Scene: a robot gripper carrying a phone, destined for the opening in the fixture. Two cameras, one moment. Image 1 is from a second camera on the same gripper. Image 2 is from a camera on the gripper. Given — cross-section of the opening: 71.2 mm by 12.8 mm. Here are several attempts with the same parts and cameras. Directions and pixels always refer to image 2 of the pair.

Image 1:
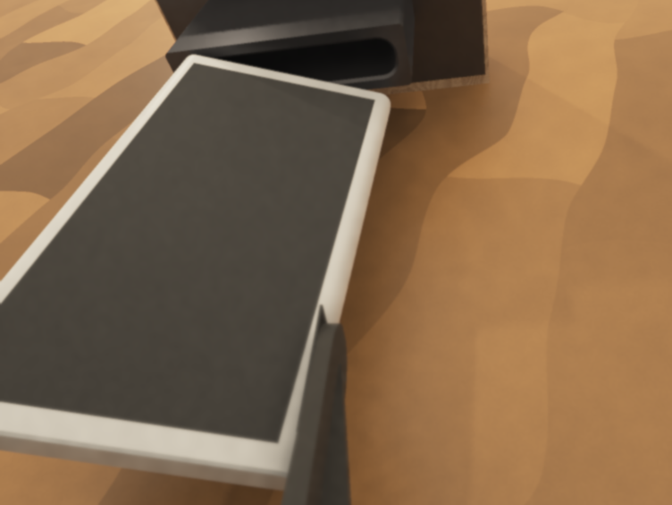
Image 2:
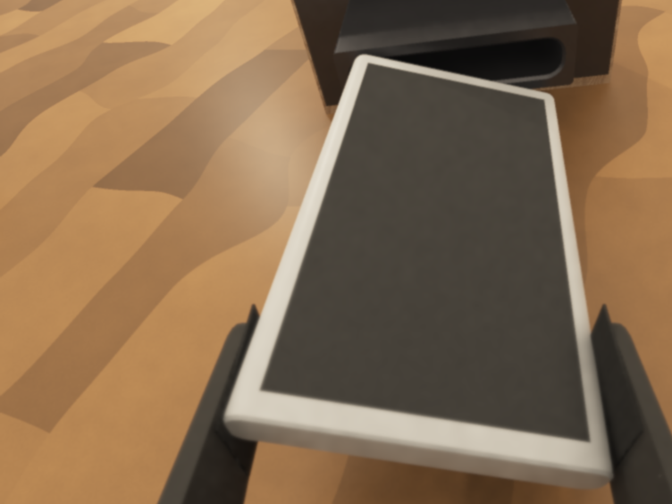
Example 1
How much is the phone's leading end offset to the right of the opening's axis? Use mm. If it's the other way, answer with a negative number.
-0.6
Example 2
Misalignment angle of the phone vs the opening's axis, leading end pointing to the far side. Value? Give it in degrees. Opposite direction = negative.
-1
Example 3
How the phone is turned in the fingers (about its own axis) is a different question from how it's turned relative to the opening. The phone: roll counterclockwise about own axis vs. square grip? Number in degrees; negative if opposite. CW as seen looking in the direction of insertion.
-10
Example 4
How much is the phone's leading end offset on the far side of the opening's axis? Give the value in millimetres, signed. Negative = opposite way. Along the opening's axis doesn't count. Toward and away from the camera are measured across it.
4.1
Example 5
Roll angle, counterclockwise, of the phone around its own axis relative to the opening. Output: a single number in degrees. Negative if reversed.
-18
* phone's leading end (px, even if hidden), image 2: [454, 86]
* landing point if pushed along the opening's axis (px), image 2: [454, 80]
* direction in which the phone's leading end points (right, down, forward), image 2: [0.08, -0.73, 0.67]

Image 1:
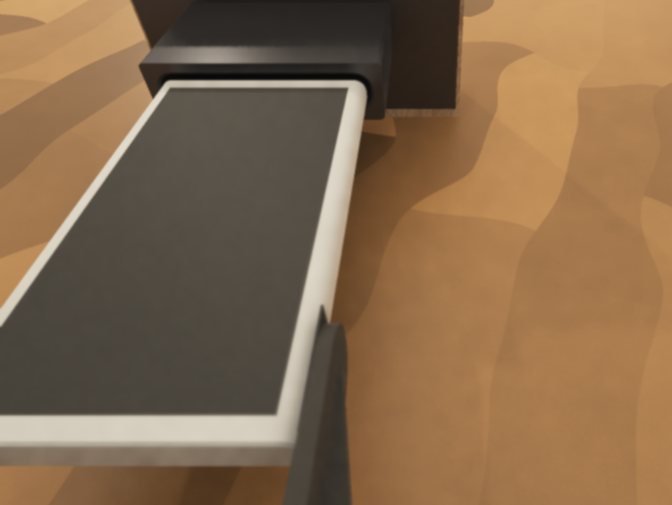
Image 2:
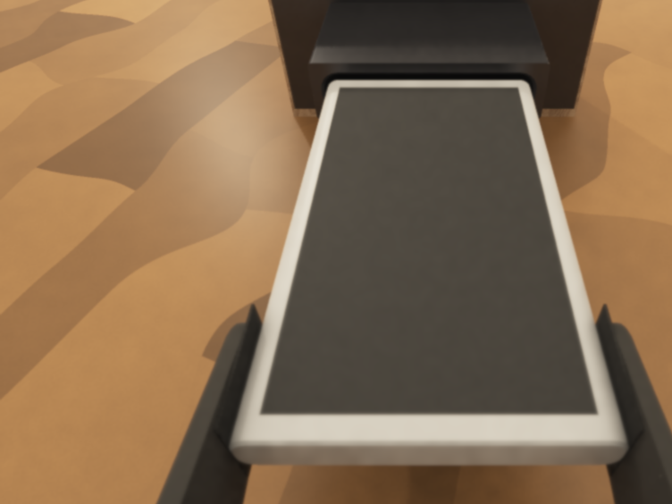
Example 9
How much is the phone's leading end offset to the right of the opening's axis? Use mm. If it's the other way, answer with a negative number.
0.0
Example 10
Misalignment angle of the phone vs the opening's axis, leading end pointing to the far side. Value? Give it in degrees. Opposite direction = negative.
0
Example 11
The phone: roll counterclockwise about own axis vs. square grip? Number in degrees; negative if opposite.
0
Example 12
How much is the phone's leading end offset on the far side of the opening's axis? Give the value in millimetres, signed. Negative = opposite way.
0.0
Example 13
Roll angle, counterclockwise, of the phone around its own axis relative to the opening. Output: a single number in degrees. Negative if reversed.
0
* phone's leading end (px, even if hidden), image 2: [428, 92]
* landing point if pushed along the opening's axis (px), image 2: [428, 92]
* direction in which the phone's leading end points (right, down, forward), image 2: [0.00, -0.72, 0.70]

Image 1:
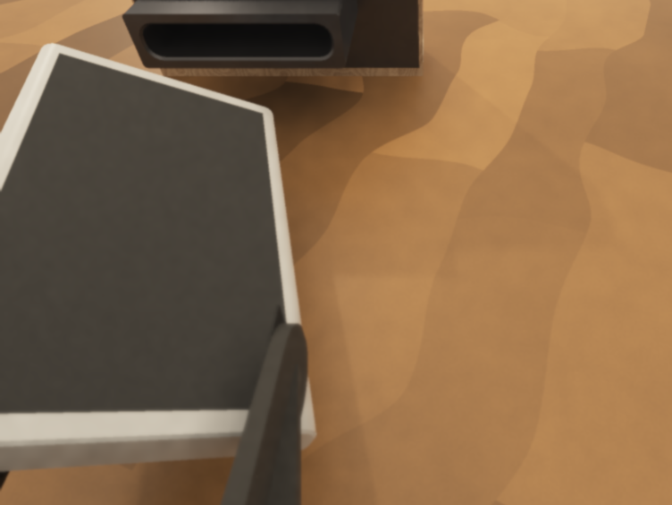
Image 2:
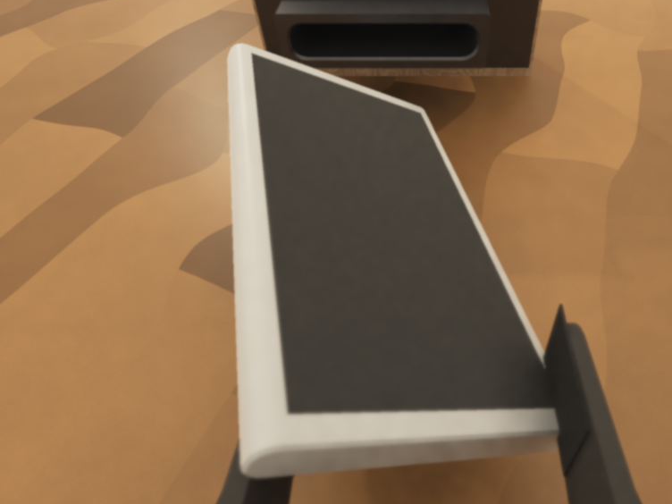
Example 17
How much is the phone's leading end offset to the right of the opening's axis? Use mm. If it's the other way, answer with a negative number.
-13.1
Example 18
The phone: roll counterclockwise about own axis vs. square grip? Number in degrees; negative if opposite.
-30
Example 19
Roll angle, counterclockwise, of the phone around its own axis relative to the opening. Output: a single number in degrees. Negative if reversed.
-30
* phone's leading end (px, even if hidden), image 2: [335, 90]
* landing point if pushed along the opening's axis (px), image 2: [347, 41]
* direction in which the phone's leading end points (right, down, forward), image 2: [-0.28, -0.71, 0.65]

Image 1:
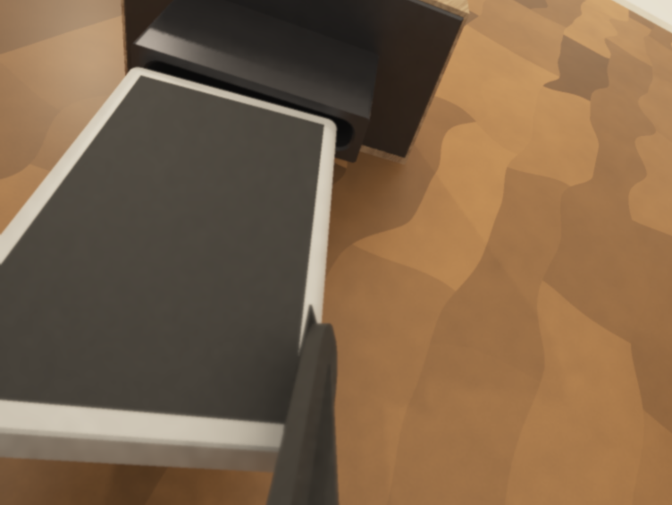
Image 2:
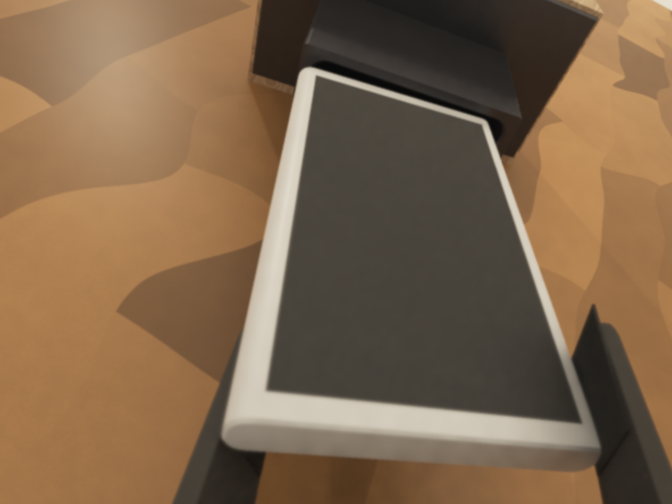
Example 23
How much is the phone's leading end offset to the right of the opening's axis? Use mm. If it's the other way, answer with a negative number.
-4.3
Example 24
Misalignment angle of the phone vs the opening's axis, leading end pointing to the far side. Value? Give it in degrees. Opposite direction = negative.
3
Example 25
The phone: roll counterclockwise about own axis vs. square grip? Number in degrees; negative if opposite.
-21
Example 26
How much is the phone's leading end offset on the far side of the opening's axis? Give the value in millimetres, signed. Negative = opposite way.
-2.0
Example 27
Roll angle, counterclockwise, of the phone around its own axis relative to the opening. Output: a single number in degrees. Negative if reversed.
0
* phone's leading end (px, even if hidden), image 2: [397, 106]
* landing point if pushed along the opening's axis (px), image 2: [398, 102]
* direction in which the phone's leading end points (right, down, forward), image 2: [-0.09, -0.68, 0.73]

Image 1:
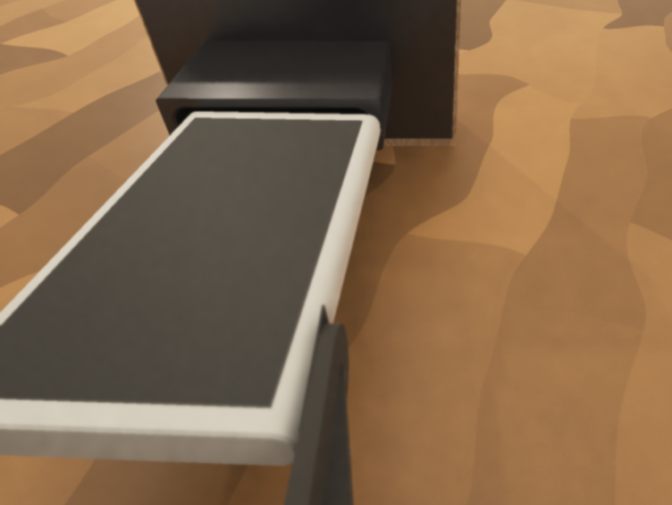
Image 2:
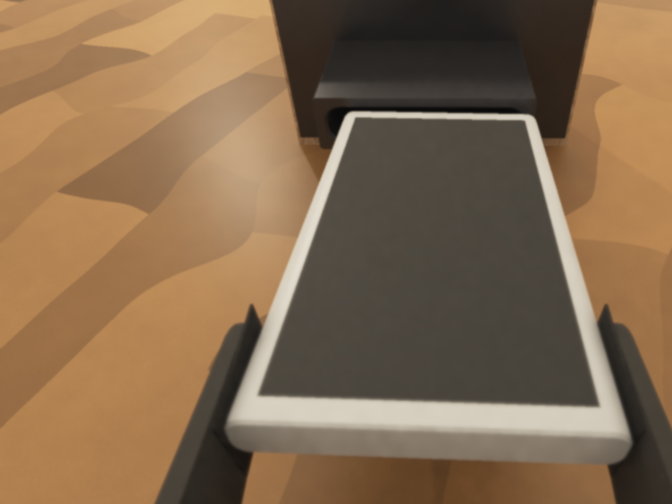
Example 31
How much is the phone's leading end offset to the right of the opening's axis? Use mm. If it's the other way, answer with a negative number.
5.6
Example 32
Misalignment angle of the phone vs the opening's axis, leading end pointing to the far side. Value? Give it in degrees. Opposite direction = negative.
5
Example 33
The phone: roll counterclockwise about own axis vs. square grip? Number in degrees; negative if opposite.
0
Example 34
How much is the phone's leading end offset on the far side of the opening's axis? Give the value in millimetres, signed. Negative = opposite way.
-2.1
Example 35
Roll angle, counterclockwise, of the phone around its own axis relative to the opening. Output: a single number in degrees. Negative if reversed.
0
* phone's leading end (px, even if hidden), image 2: [439, 125]
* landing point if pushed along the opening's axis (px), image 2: [439, 120]
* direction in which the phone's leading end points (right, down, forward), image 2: [0.04, -0.62, 0.78]
